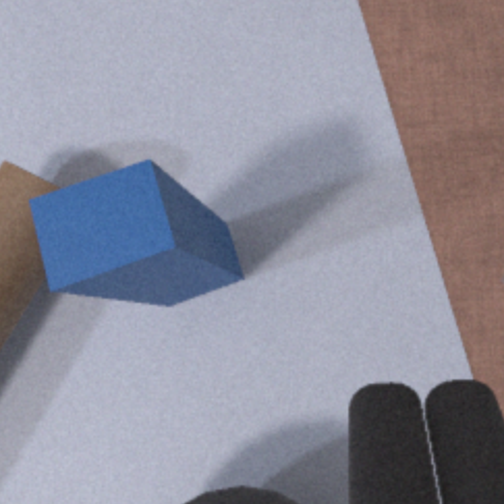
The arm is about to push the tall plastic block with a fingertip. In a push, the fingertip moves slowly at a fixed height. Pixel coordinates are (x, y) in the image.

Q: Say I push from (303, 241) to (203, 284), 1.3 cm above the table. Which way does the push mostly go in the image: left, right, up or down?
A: left

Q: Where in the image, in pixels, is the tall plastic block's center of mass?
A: (161, 248)

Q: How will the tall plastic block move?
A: It slides, and turns clockwise by about 60° (seen from above).
